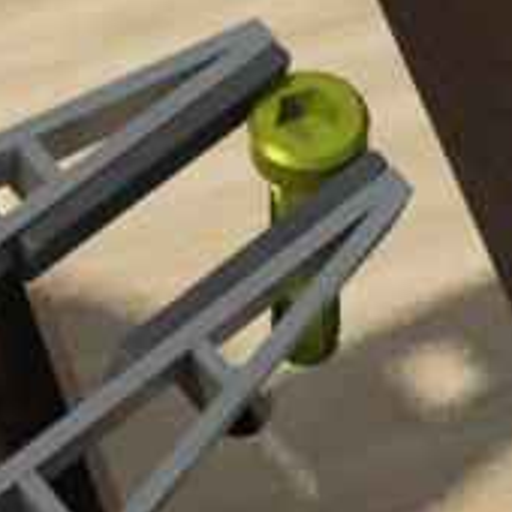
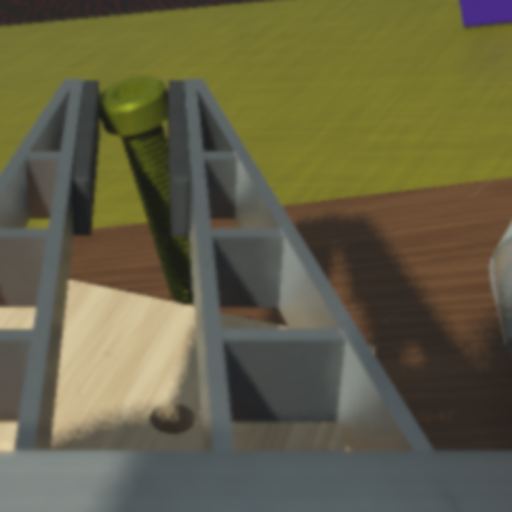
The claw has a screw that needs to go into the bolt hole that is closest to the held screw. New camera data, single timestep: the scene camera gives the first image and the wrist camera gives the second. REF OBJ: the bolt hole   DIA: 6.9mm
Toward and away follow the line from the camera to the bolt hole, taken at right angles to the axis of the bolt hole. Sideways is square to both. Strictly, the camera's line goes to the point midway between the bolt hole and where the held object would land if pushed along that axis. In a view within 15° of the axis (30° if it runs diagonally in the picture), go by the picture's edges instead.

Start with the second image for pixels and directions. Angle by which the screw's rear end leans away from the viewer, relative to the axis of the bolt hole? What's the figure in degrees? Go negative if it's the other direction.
-2
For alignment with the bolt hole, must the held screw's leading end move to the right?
No
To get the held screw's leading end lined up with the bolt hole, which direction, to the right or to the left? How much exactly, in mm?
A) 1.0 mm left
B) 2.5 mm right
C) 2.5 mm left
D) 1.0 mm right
C
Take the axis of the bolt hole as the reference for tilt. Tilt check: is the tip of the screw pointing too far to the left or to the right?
right
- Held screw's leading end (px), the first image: (304, 338)
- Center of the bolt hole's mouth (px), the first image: (236, 401)
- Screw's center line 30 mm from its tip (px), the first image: (308, 135)
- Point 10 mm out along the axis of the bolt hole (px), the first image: (257, 365)
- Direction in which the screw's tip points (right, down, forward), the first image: [0.10, 0.64, 0.76]
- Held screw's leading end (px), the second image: (191, 293)
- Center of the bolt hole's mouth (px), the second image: (172, 418)
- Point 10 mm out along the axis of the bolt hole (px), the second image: (173, 364)
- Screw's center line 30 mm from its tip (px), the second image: (134, 109)
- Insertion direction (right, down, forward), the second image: [0.00, 0.91, 0.42]
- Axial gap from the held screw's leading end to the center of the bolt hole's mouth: 22.4 mm
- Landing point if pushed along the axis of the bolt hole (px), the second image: (189, 417)
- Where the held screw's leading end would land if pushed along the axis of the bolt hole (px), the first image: (254, 422)
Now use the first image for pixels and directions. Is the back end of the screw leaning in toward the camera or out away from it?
away
